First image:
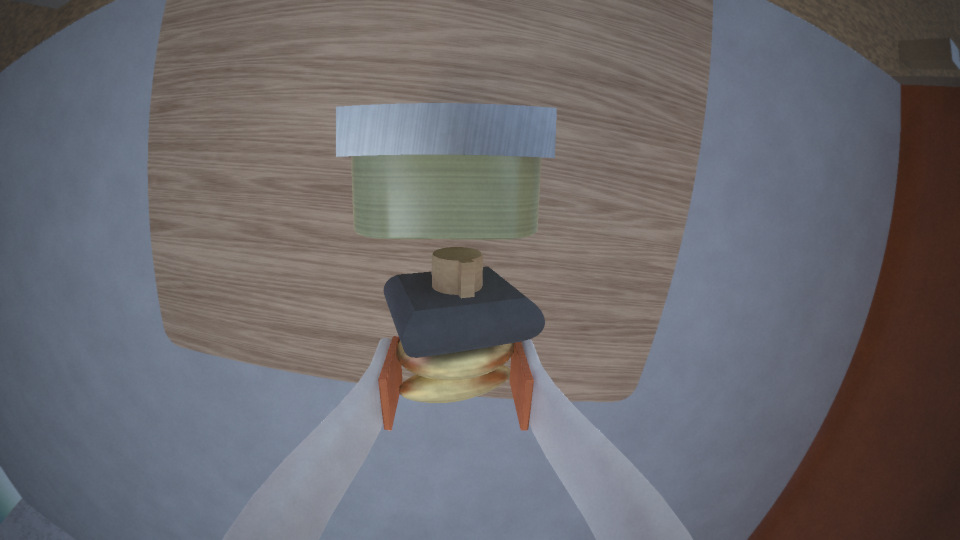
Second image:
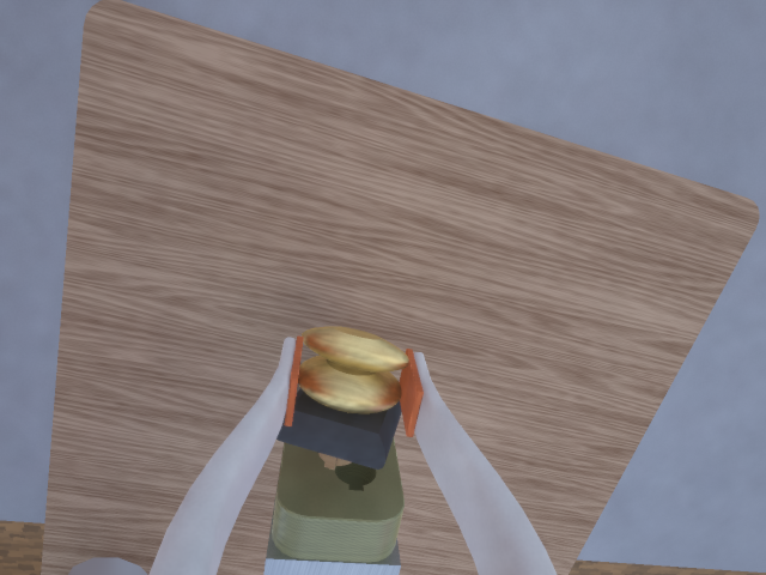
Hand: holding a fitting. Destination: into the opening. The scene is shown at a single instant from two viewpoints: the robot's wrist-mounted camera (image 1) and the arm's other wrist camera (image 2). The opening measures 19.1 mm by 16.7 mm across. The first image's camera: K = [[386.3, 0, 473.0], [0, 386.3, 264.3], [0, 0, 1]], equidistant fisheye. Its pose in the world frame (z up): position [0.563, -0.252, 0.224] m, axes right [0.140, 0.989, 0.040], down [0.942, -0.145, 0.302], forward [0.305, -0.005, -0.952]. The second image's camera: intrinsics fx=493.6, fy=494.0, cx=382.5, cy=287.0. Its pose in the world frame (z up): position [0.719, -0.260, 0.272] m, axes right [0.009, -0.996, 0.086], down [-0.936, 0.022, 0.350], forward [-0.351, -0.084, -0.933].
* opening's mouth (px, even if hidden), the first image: (428, 219)
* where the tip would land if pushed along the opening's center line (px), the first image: (457, 220)
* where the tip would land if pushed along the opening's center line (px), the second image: (333, 473)
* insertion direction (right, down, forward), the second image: [-0.17, 0.93, 0.33]
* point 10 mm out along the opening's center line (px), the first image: (428, 252)
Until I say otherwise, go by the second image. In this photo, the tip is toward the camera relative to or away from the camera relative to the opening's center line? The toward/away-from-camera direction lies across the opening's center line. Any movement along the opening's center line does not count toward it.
toward
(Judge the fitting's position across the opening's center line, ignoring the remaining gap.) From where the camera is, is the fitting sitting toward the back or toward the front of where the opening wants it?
front
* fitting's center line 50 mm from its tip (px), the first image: (456, 394)
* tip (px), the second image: (337, 452)
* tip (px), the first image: (457, 253)
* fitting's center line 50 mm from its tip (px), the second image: (356, 335)
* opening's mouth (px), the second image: (355, 470)
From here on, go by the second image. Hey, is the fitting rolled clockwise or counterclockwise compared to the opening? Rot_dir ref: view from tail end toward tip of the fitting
clockwise
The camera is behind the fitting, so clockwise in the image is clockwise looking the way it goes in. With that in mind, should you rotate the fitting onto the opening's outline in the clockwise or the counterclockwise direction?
Rotate it in the counterclockwise direction.
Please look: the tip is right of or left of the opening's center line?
left
